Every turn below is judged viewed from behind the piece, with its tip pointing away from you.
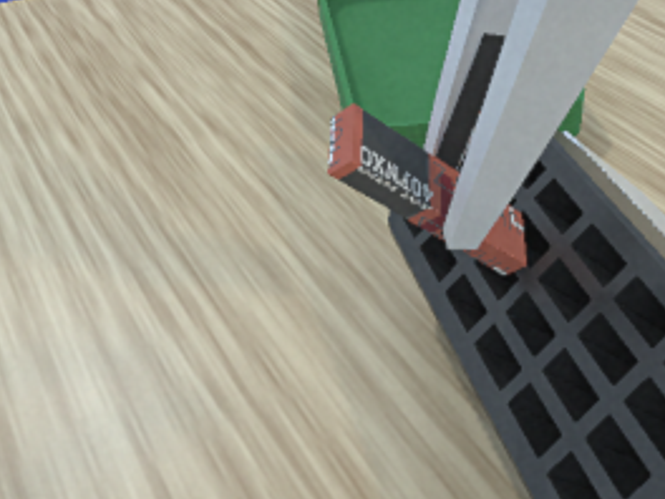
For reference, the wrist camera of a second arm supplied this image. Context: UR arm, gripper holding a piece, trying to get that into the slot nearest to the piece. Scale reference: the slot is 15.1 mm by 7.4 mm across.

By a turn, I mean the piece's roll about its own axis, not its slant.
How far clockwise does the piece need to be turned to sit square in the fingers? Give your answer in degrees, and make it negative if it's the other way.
-16
